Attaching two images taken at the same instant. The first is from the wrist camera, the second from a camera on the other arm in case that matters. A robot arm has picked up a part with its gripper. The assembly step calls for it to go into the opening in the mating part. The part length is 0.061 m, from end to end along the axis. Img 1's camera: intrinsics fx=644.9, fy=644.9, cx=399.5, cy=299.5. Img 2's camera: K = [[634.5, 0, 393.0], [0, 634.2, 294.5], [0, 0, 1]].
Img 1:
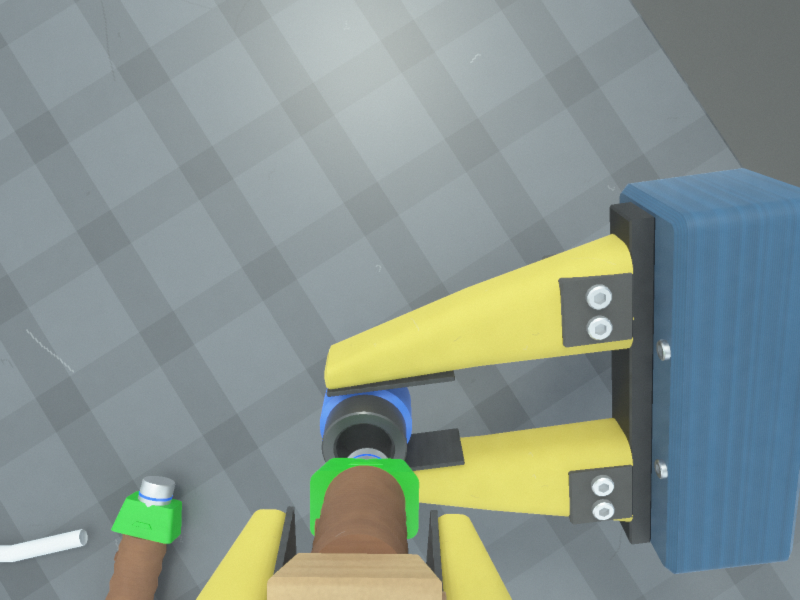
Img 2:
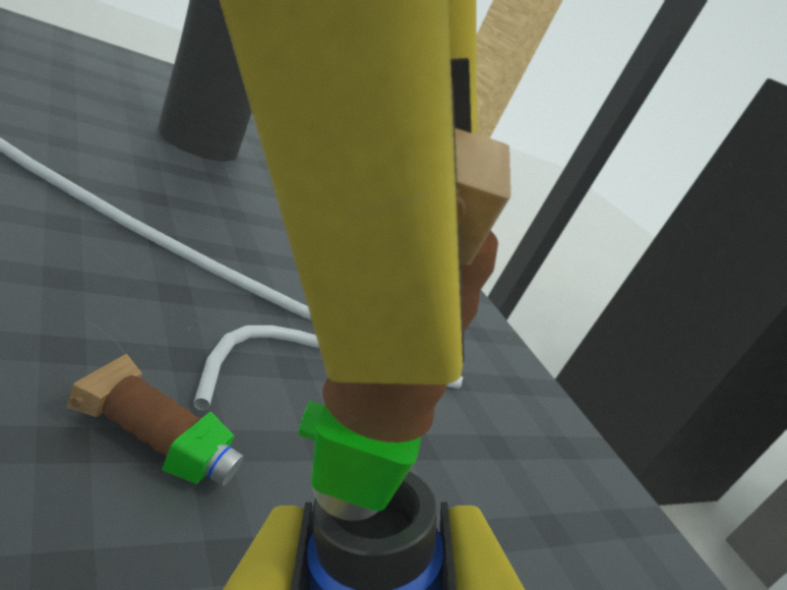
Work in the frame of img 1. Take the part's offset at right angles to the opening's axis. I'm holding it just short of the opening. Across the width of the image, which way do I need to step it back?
To the left.
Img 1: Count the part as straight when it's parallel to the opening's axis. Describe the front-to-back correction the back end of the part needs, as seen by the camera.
Leaning away from the camera
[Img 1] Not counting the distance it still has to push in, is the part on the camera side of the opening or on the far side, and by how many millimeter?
On the far side, 4 mm.
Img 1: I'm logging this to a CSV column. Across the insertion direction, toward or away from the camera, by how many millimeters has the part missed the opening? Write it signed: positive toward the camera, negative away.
-4
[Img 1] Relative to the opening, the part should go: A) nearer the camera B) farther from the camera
A
